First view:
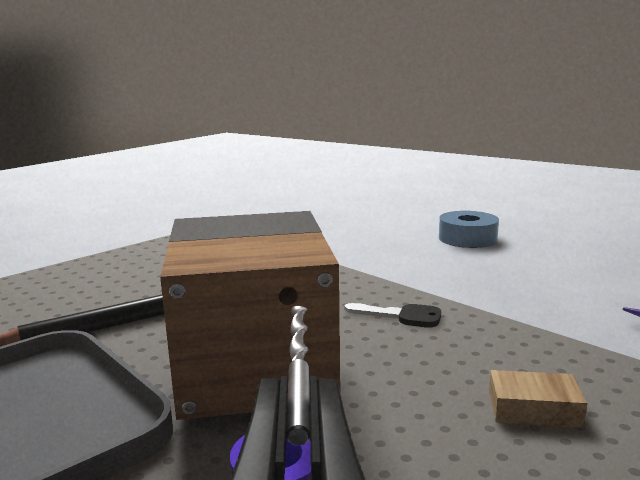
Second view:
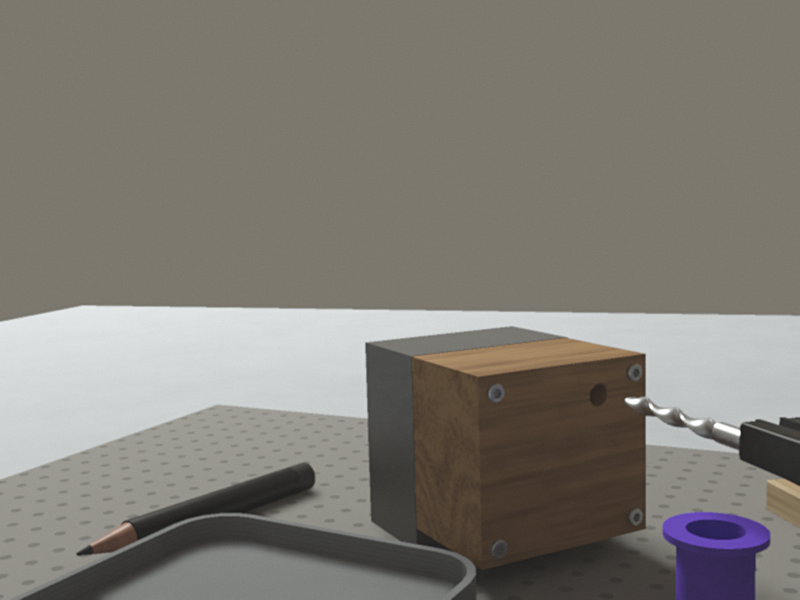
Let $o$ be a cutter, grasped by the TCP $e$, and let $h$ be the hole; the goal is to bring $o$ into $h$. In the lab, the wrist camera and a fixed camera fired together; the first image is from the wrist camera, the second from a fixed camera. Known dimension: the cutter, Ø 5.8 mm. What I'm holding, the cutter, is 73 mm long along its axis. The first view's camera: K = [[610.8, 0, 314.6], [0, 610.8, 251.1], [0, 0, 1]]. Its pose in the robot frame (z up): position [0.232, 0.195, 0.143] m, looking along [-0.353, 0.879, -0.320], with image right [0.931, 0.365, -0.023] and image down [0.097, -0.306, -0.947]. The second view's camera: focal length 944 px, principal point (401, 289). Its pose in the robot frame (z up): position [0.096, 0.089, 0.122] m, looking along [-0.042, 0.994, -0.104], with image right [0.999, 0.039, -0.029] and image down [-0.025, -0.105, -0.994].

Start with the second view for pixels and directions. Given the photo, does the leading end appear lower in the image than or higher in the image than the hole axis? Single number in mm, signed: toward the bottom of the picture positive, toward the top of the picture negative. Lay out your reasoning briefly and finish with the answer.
Leading end at (632, 401), hole at (599, 395)
Gap along the axis ≈ 12.3 mm
Pushed straight in, it lands at (606, 394)
Its miss has a component of 3.0 px toward the top of the picture
Scale that way ≈ 3.16 px/mm
Offset = 3.0 / 3.16 = 0.9 mm
Answer: -0.9

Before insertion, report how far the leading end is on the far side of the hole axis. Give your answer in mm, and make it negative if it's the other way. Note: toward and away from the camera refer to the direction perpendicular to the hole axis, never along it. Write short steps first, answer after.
The second view: leading end at (632, 401), hole at (599, 395)
The first view: leading end at (299, 309), hole at (288, 296)
Let g be the gap along the axis, d the offset away from the second view's camera, and s the offset downward in the second view
s ≈ -1.0 mm
In the second view it looks 9.9 mm out along the axis: 0.66 g + 0.76 d = 9.9
In the first view it looks 2.6 mm across the axis (right is positive): 0.86 d - 0.52 s = 2.6
Solving: g = 12.2 mm, d = 2.4 mm
Answer: 2.4

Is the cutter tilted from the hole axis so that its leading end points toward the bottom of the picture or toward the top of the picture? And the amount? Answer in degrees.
3 degrees up

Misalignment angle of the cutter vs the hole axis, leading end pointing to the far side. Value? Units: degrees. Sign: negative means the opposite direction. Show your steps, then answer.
If it were straight, the cutter would be seen about 43° from end-on
It's seen about 36° from end-on
Its back end leans 43 - 36 = 7° to the near side, so its leading end points to the far side
Answer: 7
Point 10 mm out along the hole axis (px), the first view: (291, 307)
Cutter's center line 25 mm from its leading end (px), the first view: (299, 342)
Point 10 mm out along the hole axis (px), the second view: (620, 401)
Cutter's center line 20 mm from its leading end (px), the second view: (672, 415)
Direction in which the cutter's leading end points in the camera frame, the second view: [-0.35, -0.09, 0.93]
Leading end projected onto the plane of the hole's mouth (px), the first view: (295, 296)

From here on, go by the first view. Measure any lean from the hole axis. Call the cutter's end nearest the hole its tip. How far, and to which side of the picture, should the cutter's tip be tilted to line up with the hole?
7° to the left

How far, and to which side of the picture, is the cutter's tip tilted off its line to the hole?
7° to the right
